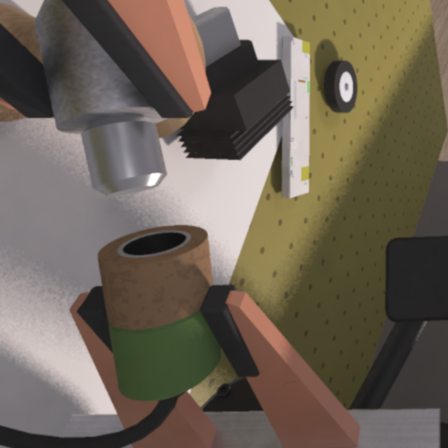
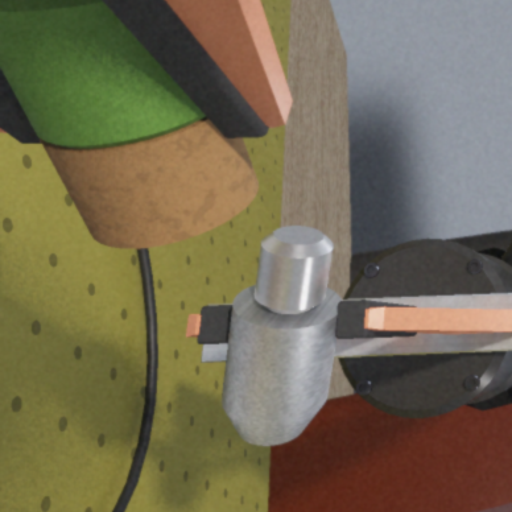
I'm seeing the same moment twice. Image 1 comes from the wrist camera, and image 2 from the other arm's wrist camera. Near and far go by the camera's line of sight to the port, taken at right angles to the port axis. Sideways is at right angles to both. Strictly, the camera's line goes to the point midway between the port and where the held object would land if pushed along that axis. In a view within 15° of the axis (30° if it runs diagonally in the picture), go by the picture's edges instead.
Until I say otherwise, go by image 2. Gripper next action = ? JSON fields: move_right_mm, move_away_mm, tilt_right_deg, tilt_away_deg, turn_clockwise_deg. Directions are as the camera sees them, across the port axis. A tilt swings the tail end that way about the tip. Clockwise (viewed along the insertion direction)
{"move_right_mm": -14.4, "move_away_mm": -8.9, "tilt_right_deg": 22, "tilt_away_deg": 5, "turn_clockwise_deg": 0}
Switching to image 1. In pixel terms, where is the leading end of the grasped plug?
(133, 190)
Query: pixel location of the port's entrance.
(155, 243)
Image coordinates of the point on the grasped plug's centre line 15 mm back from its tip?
(116, 116)
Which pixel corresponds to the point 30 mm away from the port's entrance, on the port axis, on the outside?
(138, 115)
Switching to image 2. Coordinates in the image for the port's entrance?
(178, 203)
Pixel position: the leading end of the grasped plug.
(299, 235)
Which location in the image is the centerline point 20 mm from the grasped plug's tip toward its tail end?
(285, 330)
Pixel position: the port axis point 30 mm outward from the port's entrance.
(241, 346)
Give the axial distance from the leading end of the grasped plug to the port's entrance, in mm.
18
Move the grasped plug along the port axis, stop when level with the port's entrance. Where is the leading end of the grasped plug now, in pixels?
(270, 150)
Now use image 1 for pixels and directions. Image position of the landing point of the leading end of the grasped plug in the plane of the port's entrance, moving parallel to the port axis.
(145, 276)
